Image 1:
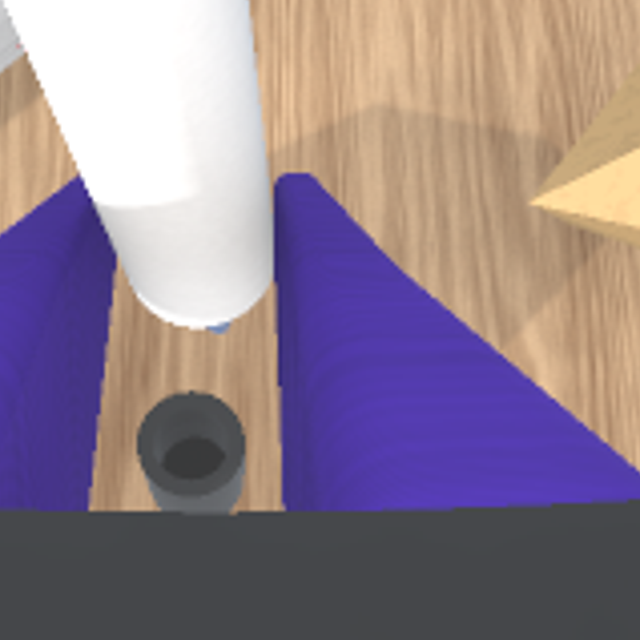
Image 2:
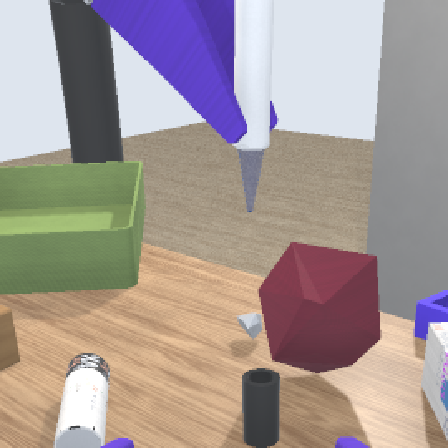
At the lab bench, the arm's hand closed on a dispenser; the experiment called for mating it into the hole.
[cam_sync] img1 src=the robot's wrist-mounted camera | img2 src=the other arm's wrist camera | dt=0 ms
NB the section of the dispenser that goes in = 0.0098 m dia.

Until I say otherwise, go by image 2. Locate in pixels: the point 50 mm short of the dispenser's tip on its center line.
(253, 67)
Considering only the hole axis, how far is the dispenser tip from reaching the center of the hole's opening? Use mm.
72.6 mm
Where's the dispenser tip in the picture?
(249, 211)
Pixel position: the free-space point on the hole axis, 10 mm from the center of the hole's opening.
(261, 356)
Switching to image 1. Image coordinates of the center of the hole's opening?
(191, 443)
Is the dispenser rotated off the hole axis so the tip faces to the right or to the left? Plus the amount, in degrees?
Right, 3.3°
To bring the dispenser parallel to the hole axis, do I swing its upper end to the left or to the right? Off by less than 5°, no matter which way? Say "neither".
neither
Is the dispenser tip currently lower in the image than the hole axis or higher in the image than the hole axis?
Lower
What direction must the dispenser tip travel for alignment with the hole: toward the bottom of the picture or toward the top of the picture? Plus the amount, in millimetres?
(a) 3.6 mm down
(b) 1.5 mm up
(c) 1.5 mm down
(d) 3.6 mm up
b
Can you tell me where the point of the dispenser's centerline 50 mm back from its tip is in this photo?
(169, 141)
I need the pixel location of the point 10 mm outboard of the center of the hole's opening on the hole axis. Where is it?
(188, 430)
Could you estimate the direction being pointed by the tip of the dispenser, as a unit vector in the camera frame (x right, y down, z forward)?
[0.12, 0.42, 0.90]
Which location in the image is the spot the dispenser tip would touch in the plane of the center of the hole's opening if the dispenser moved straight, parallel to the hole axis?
(224, 453)
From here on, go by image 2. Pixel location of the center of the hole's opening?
(261, 377)
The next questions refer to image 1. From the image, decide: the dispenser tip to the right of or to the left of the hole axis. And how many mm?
Right, 5.0 mm
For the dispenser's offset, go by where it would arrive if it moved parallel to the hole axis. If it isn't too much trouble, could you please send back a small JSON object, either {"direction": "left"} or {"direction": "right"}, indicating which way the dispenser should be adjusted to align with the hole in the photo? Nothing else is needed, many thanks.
{"direction": "left"}
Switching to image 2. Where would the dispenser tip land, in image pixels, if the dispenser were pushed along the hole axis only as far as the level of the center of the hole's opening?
(250, 380)
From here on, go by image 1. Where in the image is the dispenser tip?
(219, 324)
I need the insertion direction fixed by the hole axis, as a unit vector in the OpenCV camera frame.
[0.06, 0.44, 0.90]
